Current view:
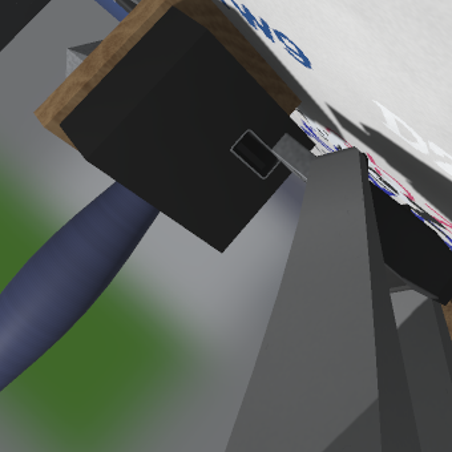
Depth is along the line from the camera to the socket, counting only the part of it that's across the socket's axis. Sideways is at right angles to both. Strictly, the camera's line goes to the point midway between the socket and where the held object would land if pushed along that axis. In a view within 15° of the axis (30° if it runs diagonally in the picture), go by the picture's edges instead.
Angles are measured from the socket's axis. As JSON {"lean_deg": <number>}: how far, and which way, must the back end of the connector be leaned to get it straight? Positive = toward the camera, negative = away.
{"lean_deg": 15}
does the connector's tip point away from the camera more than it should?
no
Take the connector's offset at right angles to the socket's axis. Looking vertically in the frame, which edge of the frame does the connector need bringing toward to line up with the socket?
The bottom edge
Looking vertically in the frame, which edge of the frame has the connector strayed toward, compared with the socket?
The top edge
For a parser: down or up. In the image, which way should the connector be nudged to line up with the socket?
down
